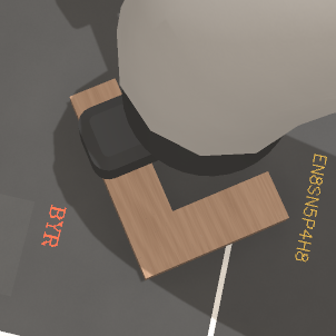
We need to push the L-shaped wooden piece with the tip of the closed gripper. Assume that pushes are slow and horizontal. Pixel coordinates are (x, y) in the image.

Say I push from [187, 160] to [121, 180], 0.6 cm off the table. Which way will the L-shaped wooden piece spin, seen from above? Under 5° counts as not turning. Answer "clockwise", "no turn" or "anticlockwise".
anticlockwise
